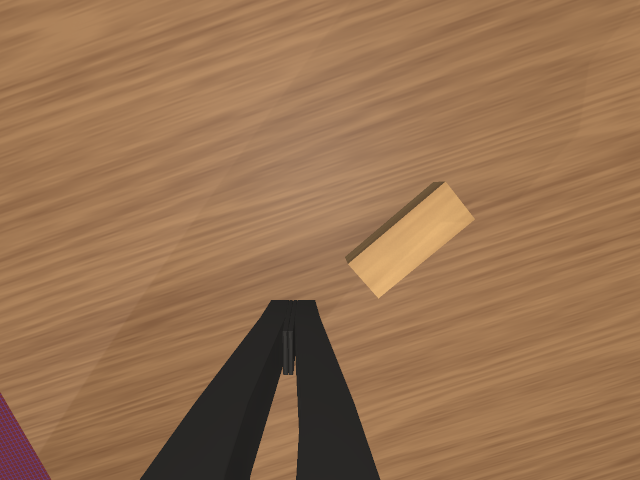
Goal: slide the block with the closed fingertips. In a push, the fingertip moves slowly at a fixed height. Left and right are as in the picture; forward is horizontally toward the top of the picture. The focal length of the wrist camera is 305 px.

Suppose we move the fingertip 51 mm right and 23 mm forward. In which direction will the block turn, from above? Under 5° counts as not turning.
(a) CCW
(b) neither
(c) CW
a
